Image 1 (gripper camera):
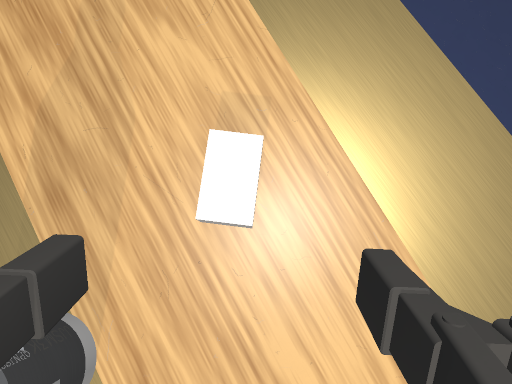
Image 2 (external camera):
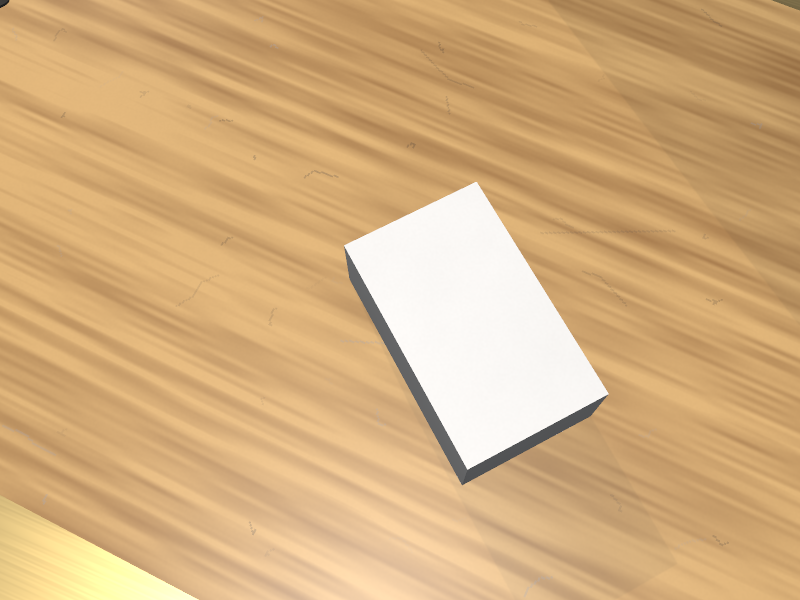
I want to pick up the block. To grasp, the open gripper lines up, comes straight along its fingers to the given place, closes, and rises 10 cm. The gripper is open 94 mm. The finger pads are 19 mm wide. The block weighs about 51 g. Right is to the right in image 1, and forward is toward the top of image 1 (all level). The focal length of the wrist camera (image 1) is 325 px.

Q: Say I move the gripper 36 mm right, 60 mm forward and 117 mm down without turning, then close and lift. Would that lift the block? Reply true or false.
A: false

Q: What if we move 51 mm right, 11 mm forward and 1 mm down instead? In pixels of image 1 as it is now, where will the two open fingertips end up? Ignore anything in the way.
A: (235, 232) and (499, 244)

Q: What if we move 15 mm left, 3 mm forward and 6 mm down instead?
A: (55, 254) and (312, 266)

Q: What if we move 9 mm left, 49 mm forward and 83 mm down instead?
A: (145, 178) and (296, 185)

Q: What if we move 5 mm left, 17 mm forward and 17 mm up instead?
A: (46, 207) and (356, 221)

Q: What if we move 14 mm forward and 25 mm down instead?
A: (117, 227) and (336, 237)

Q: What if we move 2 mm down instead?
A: (89, 263) and (356, 276)

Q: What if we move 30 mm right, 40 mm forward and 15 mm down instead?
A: (186, 165) and (412, 175)
